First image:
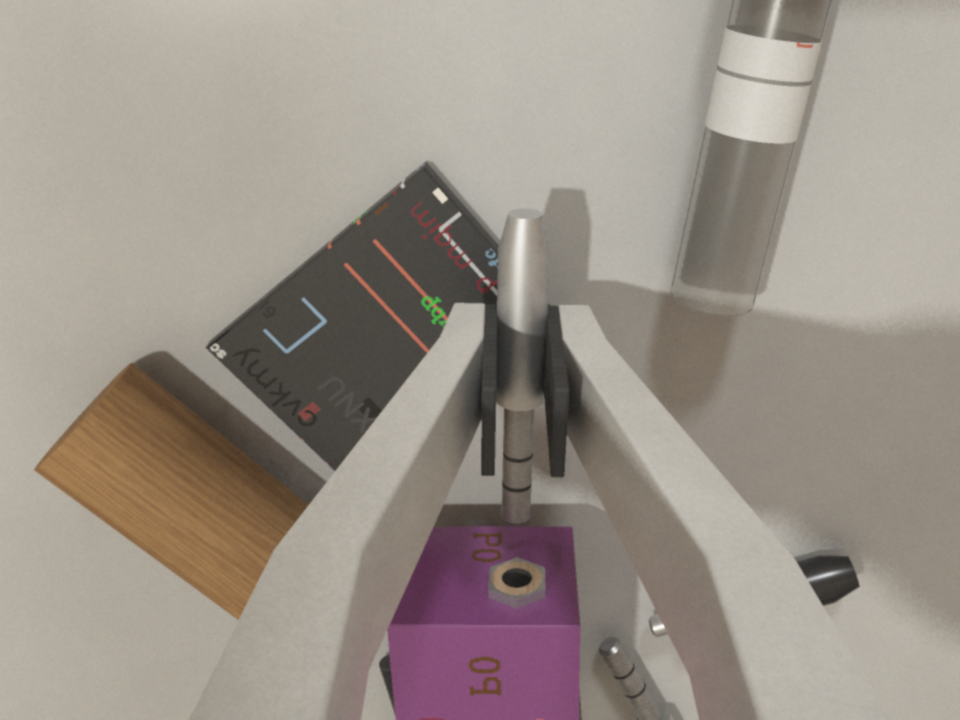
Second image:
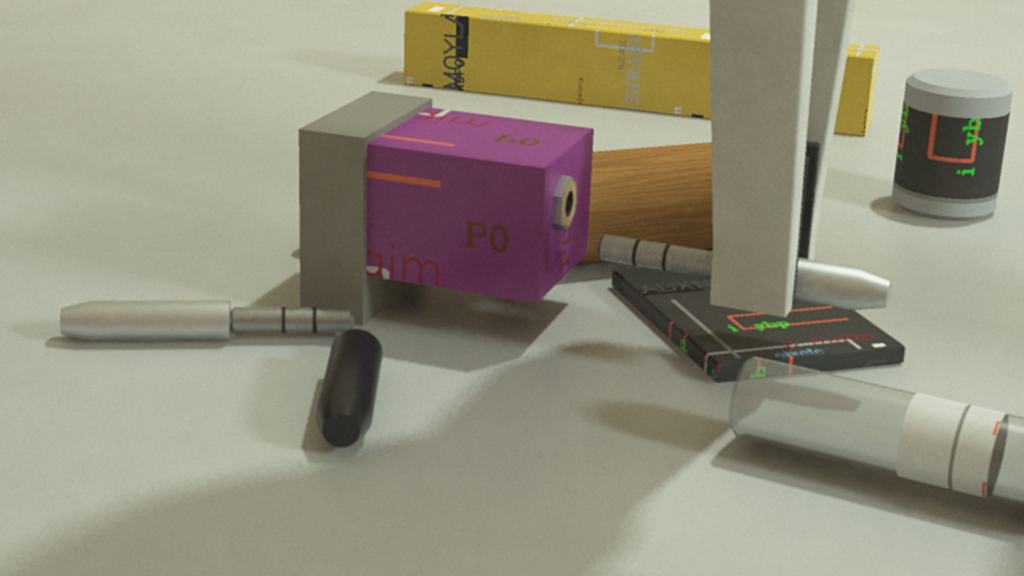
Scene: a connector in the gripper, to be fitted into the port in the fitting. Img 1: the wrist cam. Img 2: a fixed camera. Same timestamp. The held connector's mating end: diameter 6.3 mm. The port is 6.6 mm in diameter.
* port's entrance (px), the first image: x=516, y=577
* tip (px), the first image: x=515, y=518
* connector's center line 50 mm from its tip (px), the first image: x=522, y=310
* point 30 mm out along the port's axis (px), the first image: x=514, y=459
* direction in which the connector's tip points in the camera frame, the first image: [-0.01, 0.90, 0.45]
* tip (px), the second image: x=600, y=246
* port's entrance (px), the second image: x=569, y=203
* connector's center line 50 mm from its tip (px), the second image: x=803, y=279
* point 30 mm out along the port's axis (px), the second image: x=689, y=221
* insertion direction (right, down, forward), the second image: [-0.94, -0.15, 0.30]
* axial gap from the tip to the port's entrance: 8.5 mm
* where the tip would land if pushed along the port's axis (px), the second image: x=567, y=241
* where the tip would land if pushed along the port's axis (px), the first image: x=516, y=549

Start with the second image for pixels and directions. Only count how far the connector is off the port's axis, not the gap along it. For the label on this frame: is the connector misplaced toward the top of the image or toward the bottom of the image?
Bottom

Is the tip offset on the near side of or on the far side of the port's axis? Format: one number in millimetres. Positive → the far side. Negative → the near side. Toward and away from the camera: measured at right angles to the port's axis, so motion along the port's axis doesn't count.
3.3

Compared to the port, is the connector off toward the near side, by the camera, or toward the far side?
Toward the far side, 3.3 mm.

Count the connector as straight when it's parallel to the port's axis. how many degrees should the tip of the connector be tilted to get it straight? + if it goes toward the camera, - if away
+2°

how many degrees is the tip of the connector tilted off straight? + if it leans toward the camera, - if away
-2°

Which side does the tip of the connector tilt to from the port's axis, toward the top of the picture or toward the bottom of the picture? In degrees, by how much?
up, 1°

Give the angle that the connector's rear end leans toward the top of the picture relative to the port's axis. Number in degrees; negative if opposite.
-1
